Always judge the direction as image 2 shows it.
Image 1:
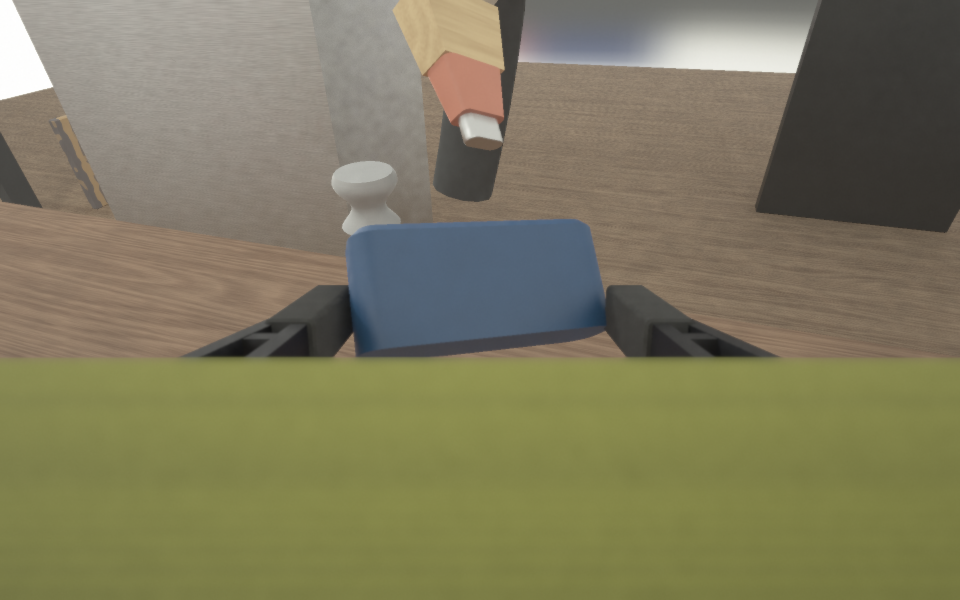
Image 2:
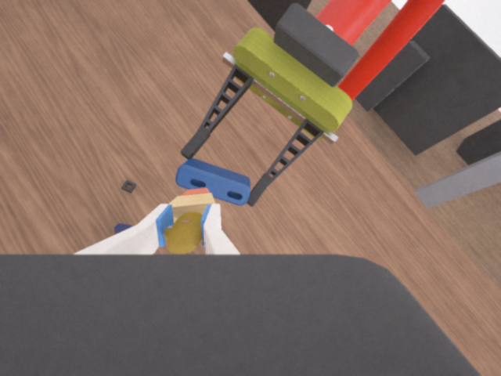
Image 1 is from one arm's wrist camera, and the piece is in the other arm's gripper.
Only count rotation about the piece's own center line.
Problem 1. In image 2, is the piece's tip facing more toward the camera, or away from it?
away
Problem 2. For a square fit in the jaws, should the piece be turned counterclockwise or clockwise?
clockwise
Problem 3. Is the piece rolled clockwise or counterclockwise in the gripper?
counterclockwise
